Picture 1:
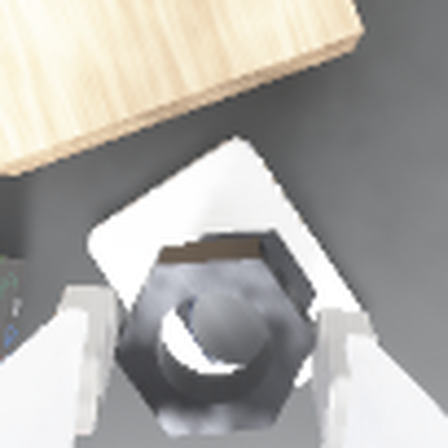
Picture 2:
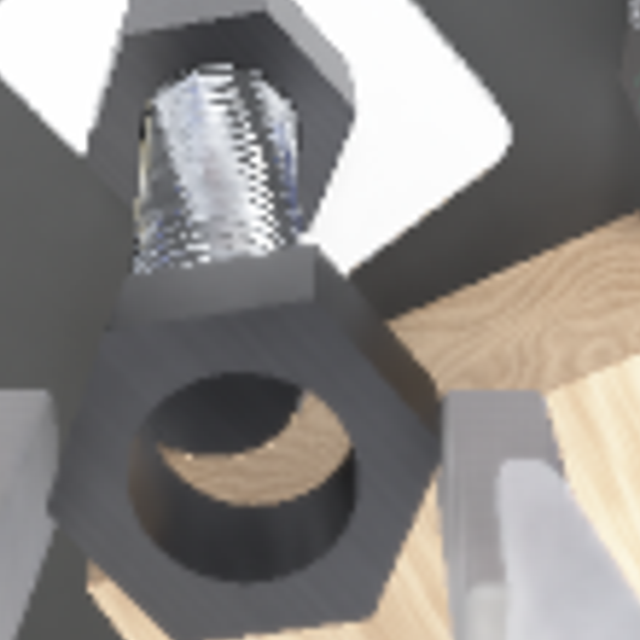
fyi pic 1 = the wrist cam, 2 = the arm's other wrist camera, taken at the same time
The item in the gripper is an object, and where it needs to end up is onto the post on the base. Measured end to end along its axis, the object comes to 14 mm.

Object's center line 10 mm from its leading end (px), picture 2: (245, 460)
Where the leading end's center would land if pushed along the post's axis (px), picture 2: (252, 381)
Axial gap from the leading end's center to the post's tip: 4 mm
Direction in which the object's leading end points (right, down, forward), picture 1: [-0.06, -0.20, 0.98]
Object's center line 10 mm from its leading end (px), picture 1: (215, 341)
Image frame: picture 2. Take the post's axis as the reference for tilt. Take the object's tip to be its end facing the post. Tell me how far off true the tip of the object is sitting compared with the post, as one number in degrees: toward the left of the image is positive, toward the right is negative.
-3°
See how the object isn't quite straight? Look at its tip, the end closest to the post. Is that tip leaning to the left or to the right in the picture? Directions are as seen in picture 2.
Right
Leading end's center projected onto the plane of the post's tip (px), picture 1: (217, 318)
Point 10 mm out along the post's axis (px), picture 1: (235, 324)
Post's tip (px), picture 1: (237, 319)
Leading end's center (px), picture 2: (253, 409)
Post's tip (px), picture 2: (214, 385)
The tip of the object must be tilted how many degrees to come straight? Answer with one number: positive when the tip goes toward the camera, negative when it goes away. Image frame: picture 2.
+11°
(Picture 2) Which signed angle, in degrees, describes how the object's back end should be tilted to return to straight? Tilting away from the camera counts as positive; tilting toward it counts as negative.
+11°
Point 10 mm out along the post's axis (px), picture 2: (212, 456)
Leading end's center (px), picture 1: (215, 321)
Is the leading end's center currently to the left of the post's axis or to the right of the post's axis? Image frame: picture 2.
Right
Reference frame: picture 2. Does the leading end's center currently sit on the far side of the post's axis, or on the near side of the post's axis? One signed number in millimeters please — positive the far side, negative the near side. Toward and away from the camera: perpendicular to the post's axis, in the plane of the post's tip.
0
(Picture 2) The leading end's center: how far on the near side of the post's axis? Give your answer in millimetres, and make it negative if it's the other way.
0
